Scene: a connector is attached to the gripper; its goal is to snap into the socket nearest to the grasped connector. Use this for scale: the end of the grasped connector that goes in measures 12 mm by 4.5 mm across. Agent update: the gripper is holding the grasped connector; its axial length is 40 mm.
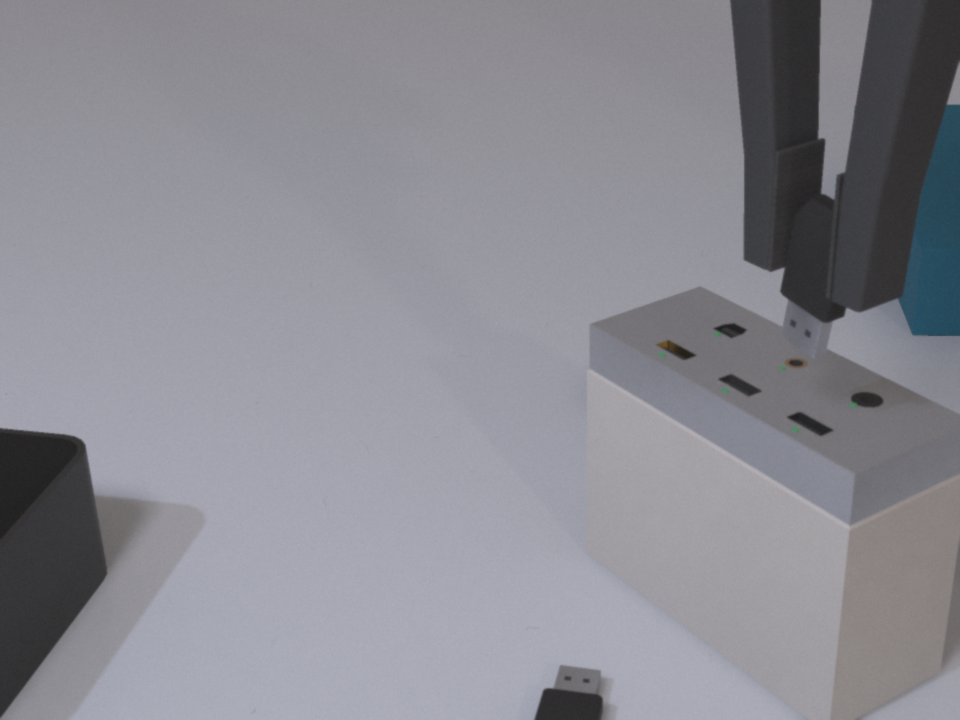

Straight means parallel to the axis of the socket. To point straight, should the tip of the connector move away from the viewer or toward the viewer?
toward
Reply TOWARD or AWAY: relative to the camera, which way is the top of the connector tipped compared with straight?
TOWARD
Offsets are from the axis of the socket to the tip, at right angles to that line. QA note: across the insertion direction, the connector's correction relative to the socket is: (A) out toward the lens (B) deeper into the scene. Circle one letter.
B
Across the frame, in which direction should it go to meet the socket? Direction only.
right
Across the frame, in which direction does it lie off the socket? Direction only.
left
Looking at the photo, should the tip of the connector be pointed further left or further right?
It should be pointed further right.
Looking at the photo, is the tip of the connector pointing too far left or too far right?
It's pointing too far left.
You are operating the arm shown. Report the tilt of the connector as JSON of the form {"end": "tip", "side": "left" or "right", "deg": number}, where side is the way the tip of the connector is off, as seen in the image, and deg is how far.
{"end": "tip", "side": "left", "deg": 6}
